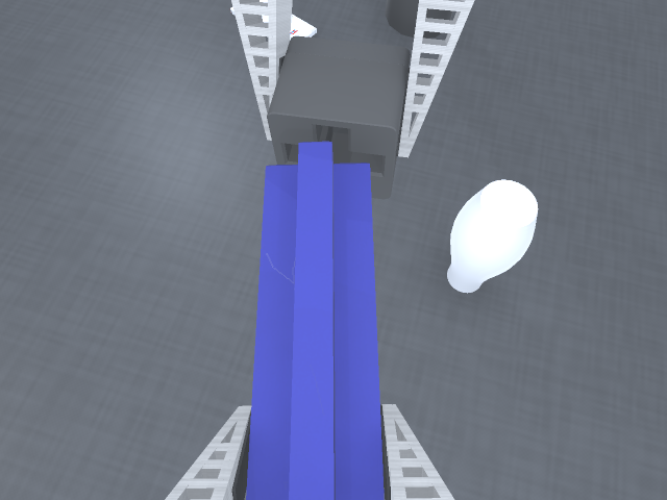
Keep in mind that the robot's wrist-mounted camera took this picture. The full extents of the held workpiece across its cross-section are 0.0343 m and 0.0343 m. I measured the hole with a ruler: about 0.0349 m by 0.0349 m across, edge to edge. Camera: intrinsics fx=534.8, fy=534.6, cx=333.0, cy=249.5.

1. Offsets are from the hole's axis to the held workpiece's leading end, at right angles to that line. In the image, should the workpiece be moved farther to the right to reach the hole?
Yes

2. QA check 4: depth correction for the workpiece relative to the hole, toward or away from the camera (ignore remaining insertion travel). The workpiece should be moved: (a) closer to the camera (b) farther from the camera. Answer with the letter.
b

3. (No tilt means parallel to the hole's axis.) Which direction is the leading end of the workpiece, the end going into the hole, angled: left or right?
left
